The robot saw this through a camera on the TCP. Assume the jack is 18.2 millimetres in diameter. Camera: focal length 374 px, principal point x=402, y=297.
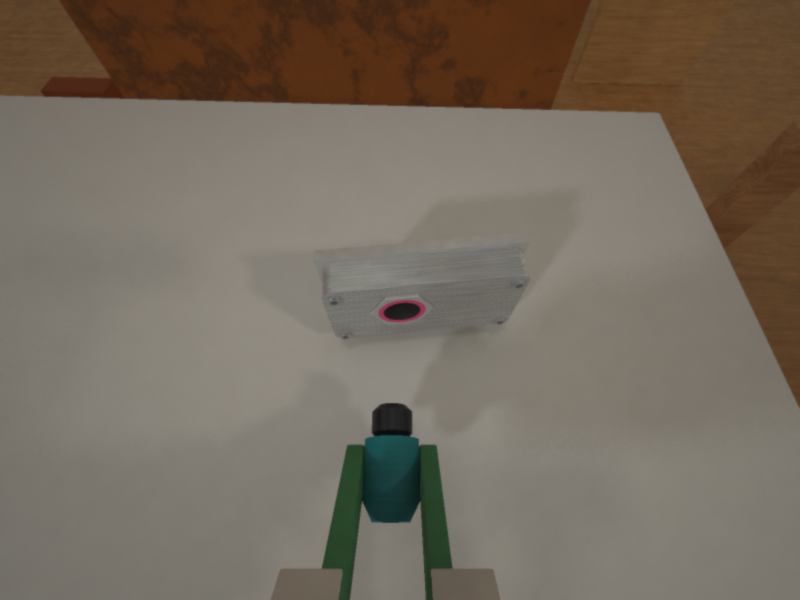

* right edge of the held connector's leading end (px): x=406, y=406
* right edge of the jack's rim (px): x=420, y=309
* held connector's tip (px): x=392, y=406
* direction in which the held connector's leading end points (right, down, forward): [0.00, -0.87, 0.49]

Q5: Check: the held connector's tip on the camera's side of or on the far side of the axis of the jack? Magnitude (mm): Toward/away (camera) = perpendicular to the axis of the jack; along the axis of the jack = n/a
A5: far side, 4.8 mm

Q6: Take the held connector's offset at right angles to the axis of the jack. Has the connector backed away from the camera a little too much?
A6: Yes
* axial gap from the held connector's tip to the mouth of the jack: 43.4 mm
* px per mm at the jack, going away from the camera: 0.9
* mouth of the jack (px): x=402, y=311
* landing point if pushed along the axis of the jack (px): x=384, y=318
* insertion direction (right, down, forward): [-0.10, -0.86, 0.49]

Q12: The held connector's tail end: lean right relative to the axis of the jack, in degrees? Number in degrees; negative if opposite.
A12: -6

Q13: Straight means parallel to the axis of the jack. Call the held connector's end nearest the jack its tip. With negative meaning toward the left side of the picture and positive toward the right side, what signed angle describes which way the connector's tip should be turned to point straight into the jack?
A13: -6°
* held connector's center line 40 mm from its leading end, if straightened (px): x=401, y=510
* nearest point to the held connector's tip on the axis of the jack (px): x=412, y=401
